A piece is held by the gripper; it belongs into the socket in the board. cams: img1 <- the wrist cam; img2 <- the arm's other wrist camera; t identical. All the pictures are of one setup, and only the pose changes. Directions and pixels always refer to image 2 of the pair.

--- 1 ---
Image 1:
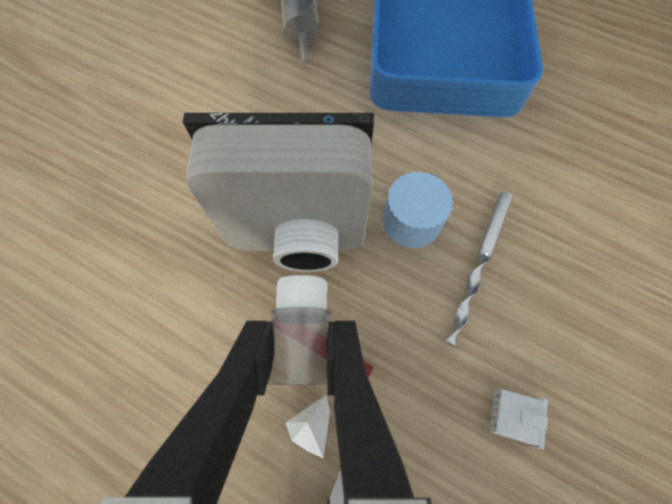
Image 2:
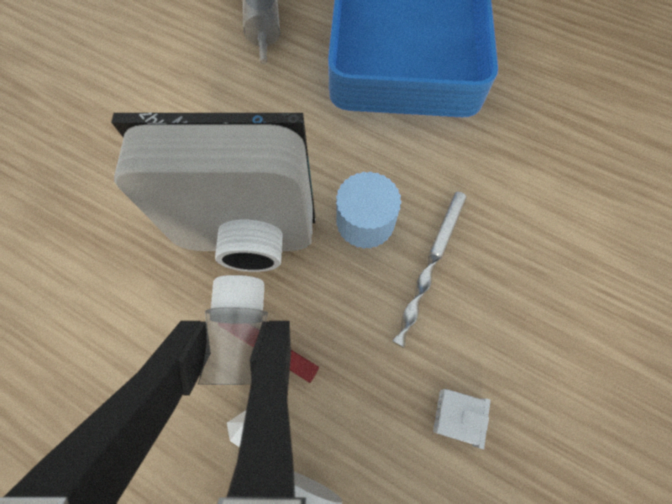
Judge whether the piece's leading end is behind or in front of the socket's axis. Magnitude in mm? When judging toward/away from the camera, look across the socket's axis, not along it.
in front, 10.9 mm
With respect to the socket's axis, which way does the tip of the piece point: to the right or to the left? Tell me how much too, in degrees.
left, 1 degree
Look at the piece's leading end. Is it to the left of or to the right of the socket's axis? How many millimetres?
left, 2.8 mm
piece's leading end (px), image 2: [239, 281]
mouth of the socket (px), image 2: [248, 261]
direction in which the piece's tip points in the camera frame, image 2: [0.00, -0.95, 0.31]

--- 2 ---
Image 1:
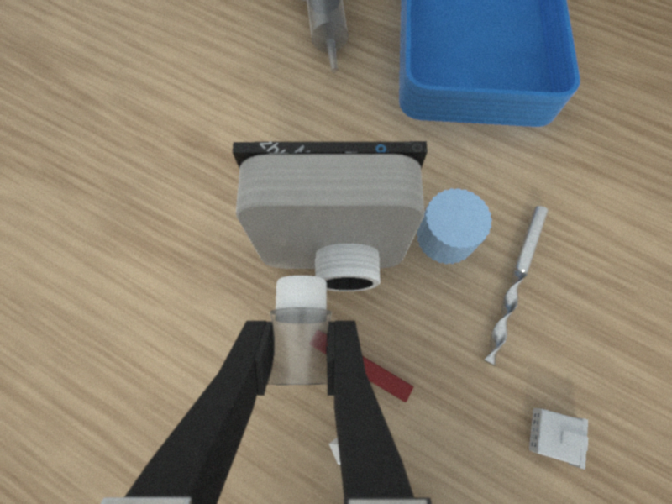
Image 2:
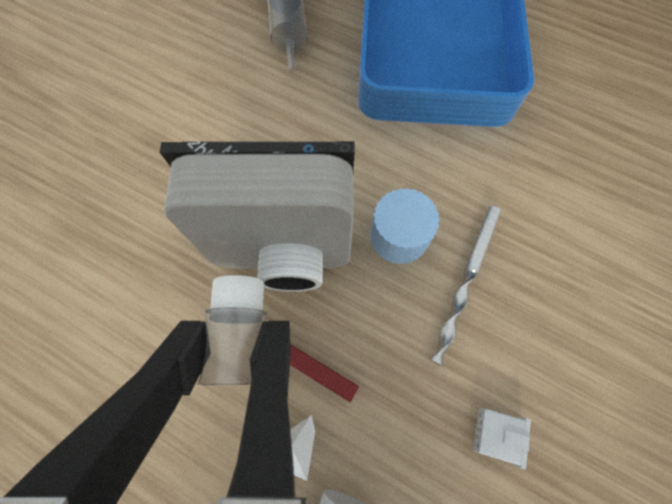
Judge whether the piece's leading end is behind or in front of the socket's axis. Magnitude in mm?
in front, 10.8 mm
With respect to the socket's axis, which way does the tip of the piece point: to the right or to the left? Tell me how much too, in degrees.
left, 1 degree
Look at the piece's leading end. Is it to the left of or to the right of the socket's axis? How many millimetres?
left, 20.4 mm
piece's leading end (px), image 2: [238, 281]
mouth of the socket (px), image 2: [289, 284]
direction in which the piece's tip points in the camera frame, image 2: [-0.01, -0.95, 0.31]

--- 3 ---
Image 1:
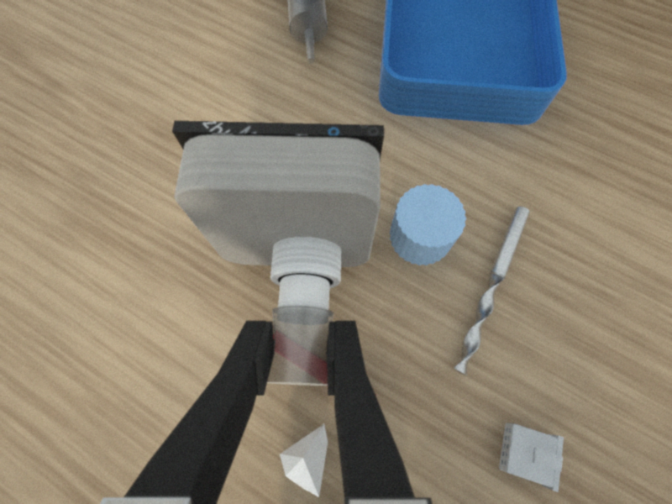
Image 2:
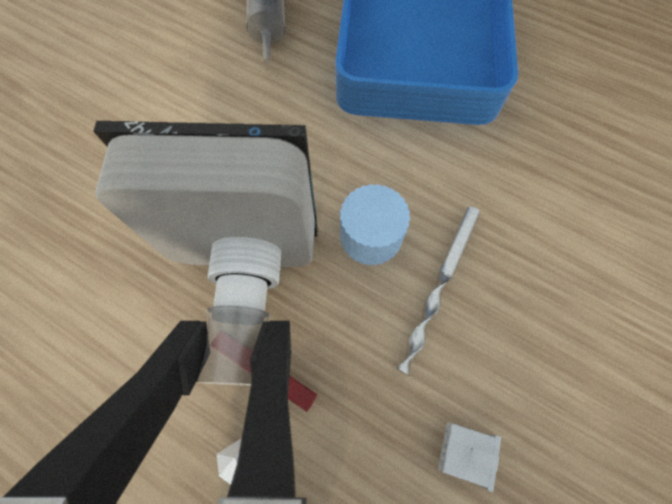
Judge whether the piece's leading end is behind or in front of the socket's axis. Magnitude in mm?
in front, 1.3 mm
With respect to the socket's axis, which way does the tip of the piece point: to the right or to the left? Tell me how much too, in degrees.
0 degrees
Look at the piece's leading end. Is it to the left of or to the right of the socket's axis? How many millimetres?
left, 0.3 mm
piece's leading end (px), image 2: [242, 281]
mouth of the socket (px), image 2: [243, 281]
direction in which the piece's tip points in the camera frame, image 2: [0.04, -0.93, 0.36]
